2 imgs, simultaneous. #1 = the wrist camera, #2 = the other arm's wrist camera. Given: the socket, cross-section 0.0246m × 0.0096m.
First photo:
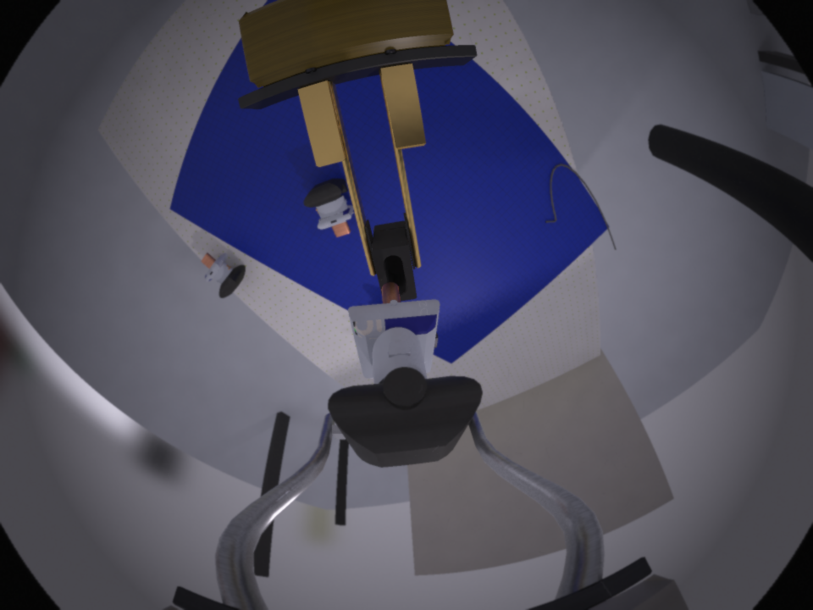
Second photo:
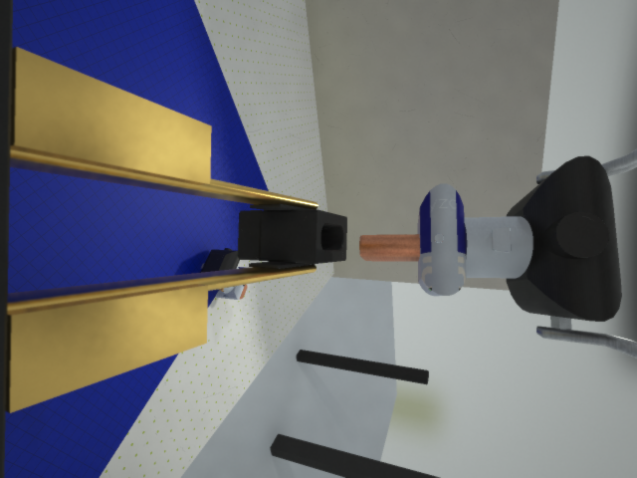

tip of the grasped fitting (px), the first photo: [390, 298]
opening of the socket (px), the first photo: [395, 276]
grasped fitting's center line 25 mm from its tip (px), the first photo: [395, 338]
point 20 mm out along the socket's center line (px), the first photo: [396, 299]
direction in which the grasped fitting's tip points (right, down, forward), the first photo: [-0.12, -0.73, 0.67]
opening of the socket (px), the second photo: [333, 237]
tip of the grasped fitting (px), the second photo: [363, 248]
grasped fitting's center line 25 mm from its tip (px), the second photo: [430, 248]
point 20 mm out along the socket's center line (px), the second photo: [385, 239]
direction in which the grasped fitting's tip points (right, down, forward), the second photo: [-0.97, 0.01, 0.24]
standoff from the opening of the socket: 10.3 mm
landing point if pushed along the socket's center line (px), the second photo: [338, 247]
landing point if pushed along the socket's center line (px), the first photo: [390, 286]

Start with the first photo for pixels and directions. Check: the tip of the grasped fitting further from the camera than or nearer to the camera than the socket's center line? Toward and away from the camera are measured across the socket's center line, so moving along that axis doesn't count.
further

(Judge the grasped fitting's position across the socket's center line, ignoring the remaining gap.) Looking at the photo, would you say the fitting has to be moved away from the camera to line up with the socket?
No

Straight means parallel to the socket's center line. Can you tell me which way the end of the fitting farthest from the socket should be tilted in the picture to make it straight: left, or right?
Left

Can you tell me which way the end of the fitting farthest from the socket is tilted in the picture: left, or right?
Right

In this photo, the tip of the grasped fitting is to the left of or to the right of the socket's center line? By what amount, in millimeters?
left, 3.0 mm

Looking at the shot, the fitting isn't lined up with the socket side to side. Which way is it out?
Left

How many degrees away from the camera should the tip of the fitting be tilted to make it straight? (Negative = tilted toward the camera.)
8°

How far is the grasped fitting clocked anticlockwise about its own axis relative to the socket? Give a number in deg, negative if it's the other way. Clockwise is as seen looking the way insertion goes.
-8

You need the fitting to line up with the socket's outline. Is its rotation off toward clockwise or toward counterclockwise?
It's off toward clockwise.
